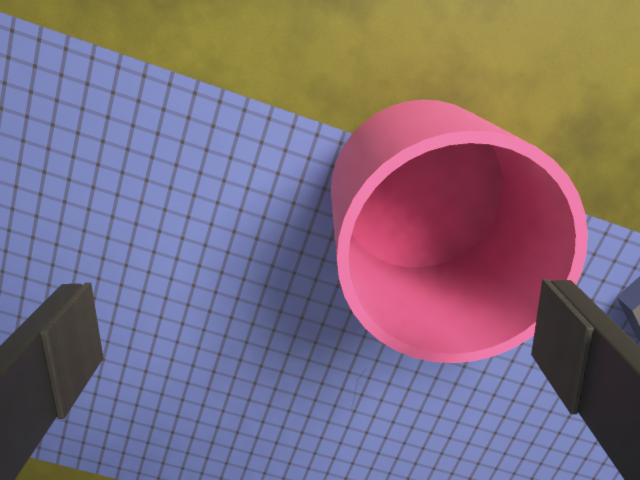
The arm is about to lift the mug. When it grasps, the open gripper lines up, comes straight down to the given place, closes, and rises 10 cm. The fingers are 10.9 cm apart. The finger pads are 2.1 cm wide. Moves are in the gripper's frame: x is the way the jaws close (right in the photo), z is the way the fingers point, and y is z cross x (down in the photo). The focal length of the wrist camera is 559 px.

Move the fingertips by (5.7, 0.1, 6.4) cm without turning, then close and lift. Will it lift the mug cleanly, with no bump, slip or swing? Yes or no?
Yes

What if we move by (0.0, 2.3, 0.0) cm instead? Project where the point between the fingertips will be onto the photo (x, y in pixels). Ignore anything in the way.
(318, 395)

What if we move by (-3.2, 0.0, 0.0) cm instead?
(187, 320)
